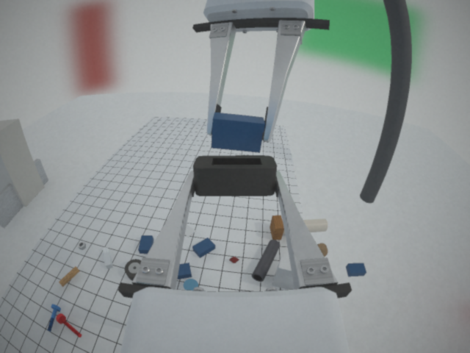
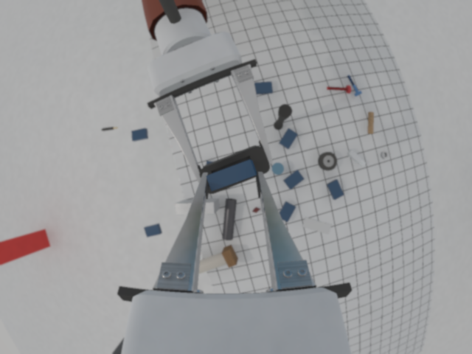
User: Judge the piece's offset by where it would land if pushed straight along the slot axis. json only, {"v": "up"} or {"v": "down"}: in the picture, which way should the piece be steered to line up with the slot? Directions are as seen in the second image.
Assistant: {"v": "up"}
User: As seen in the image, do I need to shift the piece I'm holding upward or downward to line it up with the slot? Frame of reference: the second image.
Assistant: upward
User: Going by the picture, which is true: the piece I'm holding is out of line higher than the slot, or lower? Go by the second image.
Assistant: lower
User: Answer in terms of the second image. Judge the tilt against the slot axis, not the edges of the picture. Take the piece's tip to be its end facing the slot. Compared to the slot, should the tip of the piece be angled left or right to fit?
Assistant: Left.
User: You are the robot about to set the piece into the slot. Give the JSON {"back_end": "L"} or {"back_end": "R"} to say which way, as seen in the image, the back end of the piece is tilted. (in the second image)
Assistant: {"back_end": "L"}
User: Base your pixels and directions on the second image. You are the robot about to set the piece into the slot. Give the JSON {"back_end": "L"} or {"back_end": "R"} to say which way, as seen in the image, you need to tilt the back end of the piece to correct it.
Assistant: {"back_end": "R"}
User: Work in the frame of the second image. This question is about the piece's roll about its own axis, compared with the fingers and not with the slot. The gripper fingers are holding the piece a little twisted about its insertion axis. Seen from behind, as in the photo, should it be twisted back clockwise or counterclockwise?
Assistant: Clockwise
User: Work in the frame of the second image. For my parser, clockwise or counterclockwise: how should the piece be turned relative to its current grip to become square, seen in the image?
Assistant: clockwise
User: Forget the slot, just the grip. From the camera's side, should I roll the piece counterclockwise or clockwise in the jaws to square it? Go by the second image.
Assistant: clockwise
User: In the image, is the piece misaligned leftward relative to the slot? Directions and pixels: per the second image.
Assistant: No
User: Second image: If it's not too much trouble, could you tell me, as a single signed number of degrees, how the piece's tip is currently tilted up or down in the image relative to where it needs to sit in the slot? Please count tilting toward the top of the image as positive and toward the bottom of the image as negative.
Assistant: -8.3°
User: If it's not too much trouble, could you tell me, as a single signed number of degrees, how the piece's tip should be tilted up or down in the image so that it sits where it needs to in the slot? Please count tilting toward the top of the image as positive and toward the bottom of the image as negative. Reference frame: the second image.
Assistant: +8.3°
